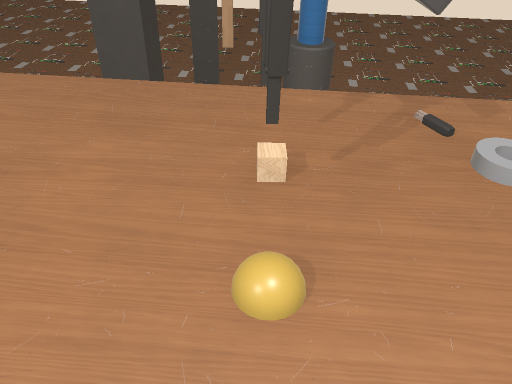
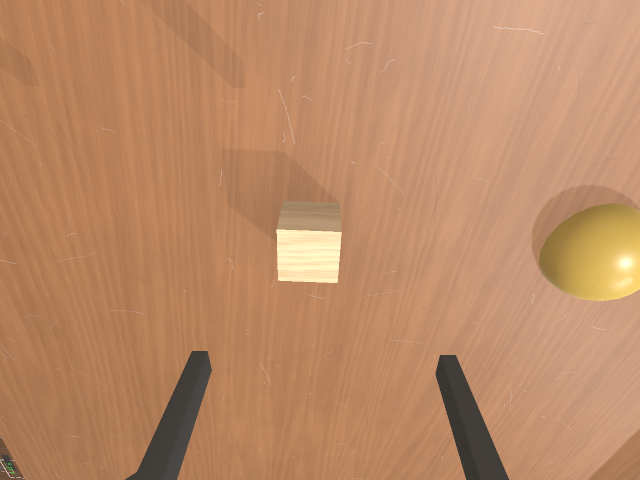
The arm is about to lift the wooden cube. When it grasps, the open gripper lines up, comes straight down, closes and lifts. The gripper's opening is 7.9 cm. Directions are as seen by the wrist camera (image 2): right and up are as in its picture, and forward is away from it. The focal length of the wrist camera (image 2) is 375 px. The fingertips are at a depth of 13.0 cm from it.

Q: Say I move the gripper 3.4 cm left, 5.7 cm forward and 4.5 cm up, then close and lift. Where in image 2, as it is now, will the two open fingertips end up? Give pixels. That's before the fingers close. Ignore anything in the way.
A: [175, 234] and [332, 236]

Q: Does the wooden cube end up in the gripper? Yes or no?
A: No
